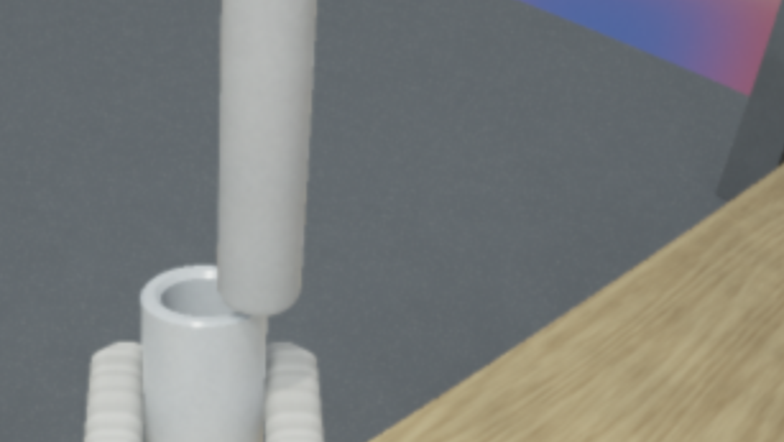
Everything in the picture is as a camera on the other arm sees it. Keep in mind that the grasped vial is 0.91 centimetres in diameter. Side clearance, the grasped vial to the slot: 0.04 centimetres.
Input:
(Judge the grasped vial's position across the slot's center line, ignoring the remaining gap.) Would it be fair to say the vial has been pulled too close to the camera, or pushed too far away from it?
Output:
pulled

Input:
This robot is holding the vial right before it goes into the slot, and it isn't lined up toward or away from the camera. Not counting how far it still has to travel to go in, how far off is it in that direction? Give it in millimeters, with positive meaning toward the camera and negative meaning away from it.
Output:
+4 mm

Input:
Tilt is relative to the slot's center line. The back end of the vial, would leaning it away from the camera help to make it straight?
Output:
Yes

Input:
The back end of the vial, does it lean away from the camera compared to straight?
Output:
No

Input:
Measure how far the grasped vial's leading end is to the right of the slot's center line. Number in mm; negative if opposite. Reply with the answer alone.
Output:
6

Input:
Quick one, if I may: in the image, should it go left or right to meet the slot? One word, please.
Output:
left
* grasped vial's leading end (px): [258, 294]
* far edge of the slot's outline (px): [205, 272]
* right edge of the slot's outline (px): [247, 293]
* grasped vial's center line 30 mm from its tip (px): [268, 37]
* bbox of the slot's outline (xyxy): [160, 273, 247, 313]
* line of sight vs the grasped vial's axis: 56°
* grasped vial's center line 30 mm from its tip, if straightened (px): [263, 27]
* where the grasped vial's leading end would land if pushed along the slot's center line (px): [258, 308]
